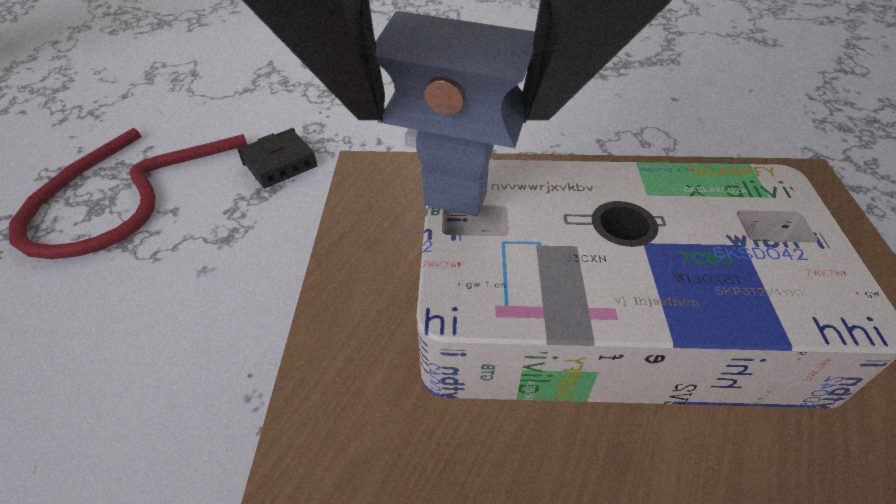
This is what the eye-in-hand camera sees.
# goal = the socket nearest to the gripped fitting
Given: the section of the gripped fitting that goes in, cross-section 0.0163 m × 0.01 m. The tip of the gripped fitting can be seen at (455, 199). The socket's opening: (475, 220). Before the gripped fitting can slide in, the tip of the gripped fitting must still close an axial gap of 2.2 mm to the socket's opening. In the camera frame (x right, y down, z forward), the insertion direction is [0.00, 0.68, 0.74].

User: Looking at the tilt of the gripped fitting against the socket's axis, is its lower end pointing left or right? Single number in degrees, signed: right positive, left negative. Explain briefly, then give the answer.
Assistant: Lower end at (455, 199)
30 mm back along its center line: (455, 115)
If it were straight, that would be at (456, 107)
The difference has a component of 0.8 px left
At about 4.1 px/mm, that's 0.8 / 4.1 = 0.2 mm
Its tail end leans asin(0.2 / 30) = 0° that way
=> 0
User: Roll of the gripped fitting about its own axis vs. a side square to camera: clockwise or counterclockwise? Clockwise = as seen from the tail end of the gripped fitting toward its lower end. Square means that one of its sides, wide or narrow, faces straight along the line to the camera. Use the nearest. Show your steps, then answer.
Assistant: Across its lower end, its midline runs from (429, 193) to (481, 204)
Square to the camera, that would run from (428, 199) to (482, 198)
So it's rolled about 16° clockwise
=> Clockwise
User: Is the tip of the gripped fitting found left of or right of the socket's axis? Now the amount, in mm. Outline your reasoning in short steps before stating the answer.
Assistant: Lower end at (455, 199), socket at (475, 220)
Gap along the axis ≈ 2.2 mm
Pushed straight in, it lands at (455, 204)
Its miss has a component of 20.3 px left
Scale that way ≈ 3.49 px/mm
Offset = 20.3 / 3.49 = 5.8 mm
=> 5.8 mm left
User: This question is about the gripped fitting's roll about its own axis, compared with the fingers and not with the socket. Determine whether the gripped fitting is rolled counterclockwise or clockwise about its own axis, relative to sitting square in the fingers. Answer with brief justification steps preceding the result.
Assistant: Across its lower end, its midline runs from (429, 193) to (481, 204)
Square in the fingers, that would run from (428, 199) to (482, 198)
So it's rolled about 17° clockwise
=> Clockwise
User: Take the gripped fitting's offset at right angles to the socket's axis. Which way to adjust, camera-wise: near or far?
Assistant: Near.
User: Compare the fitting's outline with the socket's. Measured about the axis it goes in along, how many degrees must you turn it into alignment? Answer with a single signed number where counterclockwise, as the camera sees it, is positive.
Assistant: +15 degrees
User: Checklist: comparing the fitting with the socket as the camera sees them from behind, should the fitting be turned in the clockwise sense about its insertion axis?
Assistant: No
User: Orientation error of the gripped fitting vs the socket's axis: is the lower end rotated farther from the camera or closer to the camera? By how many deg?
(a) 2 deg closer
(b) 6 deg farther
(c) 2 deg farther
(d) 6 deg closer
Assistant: b
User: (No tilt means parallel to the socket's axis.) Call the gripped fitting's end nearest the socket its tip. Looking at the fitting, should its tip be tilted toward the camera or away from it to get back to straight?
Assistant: toward
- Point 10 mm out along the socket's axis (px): (476, 193)
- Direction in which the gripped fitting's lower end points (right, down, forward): [0.01, 0.59, 0.81]
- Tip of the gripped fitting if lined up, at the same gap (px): (475, 214)
